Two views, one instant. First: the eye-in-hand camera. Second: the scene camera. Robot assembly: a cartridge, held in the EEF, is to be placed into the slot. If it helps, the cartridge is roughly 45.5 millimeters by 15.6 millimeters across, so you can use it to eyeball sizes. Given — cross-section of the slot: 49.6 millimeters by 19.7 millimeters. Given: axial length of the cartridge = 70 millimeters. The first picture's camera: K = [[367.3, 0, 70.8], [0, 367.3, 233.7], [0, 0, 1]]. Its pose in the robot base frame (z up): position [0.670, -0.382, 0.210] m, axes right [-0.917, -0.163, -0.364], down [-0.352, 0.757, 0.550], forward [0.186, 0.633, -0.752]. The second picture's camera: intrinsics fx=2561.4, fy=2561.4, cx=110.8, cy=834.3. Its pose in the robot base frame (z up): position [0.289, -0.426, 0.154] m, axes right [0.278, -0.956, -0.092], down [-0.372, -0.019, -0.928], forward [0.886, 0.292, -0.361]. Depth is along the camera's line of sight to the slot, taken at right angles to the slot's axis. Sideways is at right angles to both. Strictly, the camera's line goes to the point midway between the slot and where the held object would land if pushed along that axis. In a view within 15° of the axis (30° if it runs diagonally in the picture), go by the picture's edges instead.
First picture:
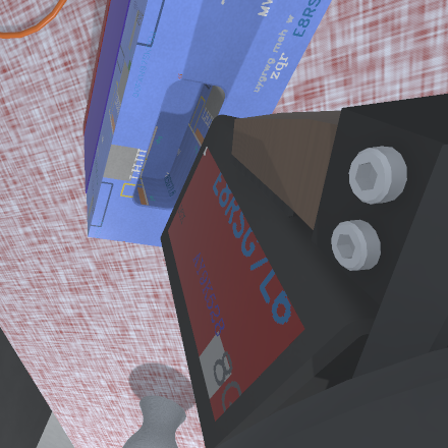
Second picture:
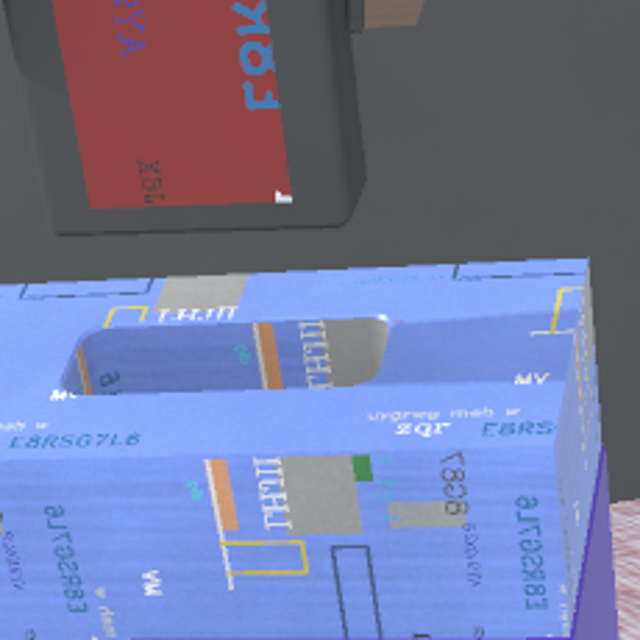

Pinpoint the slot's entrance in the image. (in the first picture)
(175, 152)
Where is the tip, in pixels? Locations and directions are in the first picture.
(207, 188)
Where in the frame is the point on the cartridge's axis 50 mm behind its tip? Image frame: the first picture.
(265, 319)
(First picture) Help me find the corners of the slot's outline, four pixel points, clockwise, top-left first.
(171, 78), (230, 88), (177, 210), (130, 203)
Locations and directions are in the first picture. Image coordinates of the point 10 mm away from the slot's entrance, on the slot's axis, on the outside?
(180, 166)
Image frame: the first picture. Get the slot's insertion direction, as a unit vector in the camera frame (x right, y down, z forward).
[0.02, -0.64, 0.77]
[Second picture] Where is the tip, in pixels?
(207, 211)
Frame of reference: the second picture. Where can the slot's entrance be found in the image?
(225, 353)
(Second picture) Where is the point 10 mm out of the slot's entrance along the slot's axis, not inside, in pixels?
(214, 297)
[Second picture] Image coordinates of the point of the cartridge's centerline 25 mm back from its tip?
(182, 47)
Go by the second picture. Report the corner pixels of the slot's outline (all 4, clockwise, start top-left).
(86, 325), (393, 313), (373, 384), (56, 394)
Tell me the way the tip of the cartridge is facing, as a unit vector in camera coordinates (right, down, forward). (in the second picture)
[0.17, 0.76, 0.63]
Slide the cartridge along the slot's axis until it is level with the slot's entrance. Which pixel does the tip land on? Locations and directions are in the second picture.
(235, 366)
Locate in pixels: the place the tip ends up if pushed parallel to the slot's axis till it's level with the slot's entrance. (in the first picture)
(187, 148)
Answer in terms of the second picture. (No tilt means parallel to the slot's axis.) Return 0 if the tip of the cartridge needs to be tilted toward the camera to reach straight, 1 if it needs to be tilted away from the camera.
1
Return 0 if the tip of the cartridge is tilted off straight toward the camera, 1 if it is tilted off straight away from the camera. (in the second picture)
0
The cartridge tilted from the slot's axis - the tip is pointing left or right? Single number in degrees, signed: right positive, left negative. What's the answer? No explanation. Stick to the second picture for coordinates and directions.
-1.2
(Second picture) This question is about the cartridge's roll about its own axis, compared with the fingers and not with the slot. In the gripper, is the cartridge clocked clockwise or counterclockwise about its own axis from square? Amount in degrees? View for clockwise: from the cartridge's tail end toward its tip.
Clockwise, 19.1 deg
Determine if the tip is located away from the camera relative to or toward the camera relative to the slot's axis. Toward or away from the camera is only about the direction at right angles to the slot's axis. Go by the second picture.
Toward
